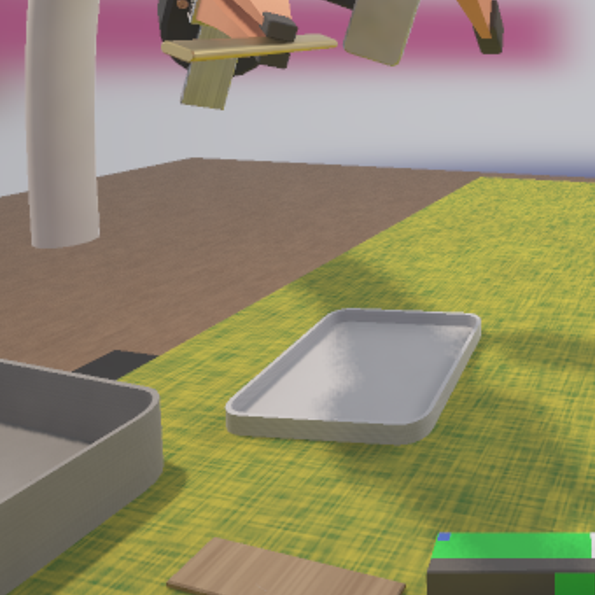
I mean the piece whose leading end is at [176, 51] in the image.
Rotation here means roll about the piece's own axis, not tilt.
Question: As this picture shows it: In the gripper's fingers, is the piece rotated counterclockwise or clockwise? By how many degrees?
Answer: 0.0°

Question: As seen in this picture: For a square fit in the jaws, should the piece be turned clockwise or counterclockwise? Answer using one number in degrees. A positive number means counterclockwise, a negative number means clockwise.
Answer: 0.0
